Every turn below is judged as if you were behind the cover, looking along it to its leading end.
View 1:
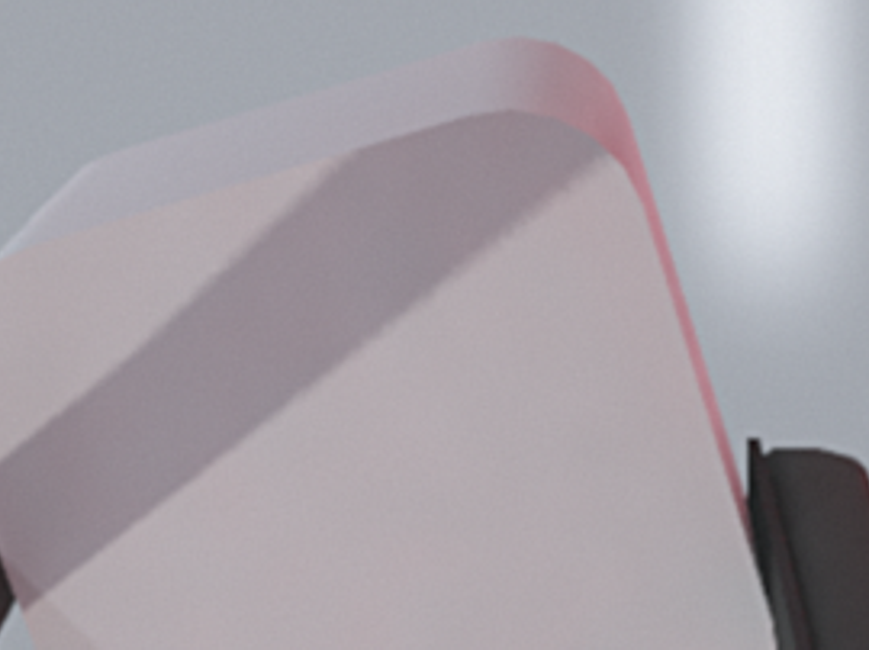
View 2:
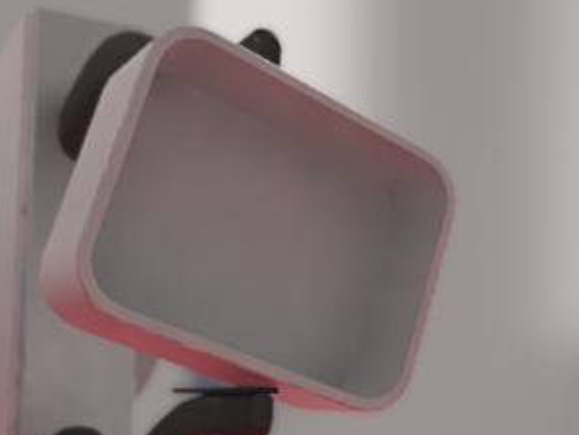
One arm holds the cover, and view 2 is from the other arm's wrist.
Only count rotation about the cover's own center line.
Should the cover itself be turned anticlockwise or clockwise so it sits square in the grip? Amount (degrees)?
Clockwise, 17°
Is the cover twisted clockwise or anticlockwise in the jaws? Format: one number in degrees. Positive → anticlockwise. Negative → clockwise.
17
